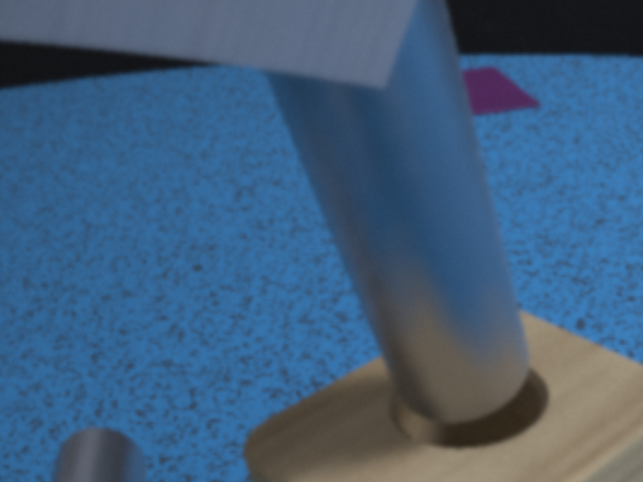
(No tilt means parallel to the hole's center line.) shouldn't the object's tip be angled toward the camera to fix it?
yes
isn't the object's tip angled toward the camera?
no
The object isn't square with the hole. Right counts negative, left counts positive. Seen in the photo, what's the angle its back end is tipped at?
9°
